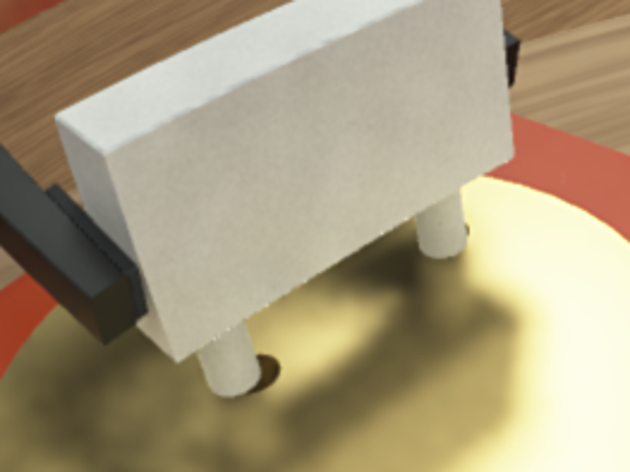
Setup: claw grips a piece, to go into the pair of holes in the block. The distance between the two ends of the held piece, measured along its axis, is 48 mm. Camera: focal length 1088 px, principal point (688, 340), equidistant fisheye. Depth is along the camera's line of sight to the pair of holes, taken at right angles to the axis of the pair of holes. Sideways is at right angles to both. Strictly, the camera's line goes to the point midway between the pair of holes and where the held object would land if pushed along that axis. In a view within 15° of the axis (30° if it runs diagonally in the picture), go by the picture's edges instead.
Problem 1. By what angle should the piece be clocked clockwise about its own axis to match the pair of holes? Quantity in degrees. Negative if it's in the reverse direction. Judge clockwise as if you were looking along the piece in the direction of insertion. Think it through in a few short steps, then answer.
Across its bottom, its midline runs from (214, 394) to (461, 235)
Matched to the pair of holes, that would run from (222, 400) to (452, 230)
So it's rolled about 5° clockwise
Answer: -5
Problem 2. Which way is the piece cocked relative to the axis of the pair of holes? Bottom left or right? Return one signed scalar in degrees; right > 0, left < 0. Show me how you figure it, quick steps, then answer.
Bottom at (344, 309)
30 mm back along its center line: (307, 146)
If it were straight, that would be at (307, 146)
The difference has a component of 0.3 px right
At about 6.97 px/mm, that's 0.3 / 6.97 = 0.0 mm
Its upper end leans asin(0.0 / 30) = 0° that way
Answer: 0
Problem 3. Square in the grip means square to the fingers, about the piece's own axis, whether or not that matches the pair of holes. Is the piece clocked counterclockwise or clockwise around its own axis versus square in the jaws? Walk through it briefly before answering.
Across its bottom, its midline runs from (214, 394) to (461, 235)
Square in the fingers, that would run from (220, 399) to (455, 231)
So it's rolled about 4° clockwise
Answer: Clockwise
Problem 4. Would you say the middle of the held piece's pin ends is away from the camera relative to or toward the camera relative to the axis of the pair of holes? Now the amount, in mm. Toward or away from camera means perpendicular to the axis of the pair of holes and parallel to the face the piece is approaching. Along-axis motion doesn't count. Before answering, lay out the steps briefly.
Bottom at (344, 309), pair of holes at (353, 298)
Gap along the axis ≈ 0.2 mm
Pushed straight in, it lands at (344, 310)
Its miss has a component of 9.2 px toward the camera
Scale that way ≈ 3.83 px/mm
Offset = 9.2 / 3.83 = 2.4 mm
Answer: Toward, 2.4 mm
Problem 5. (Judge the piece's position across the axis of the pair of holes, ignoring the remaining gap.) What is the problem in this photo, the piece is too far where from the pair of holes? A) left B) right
A
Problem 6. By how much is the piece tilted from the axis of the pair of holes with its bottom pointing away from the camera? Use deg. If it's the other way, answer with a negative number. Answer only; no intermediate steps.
0
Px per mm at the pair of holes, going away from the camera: 3.8
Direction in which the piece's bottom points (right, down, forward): [-0.01, 0.75, 0.66]
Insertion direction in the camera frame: [-0.01, 0.75, 0.66]
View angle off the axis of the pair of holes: 53 degrees
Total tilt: 0 degrees
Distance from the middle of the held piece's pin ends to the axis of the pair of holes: 3.0 mm
